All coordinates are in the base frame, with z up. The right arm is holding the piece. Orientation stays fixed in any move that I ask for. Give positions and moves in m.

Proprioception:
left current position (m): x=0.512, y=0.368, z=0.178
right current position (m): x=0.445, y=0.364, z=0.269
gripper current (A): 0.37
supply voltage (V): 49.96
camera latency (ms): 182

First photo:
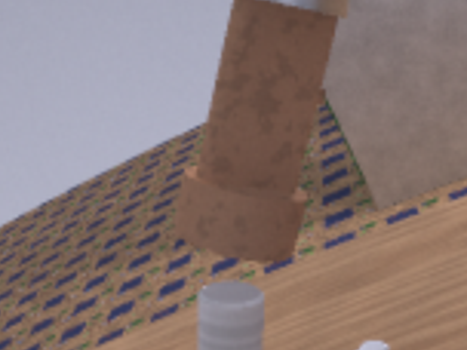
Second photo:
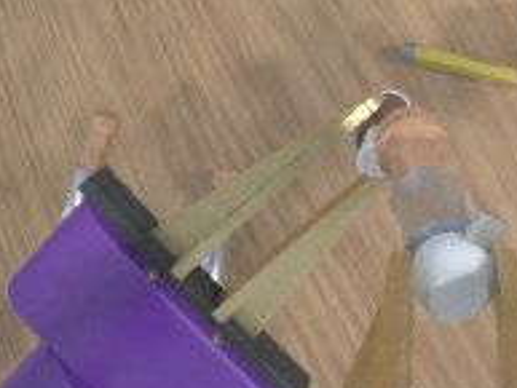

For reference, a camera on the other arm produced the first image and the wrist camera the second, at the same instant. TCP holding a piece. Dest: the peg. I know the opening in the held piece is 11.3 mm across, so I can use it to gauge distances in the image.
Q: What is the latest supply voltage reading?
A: 49.96 V
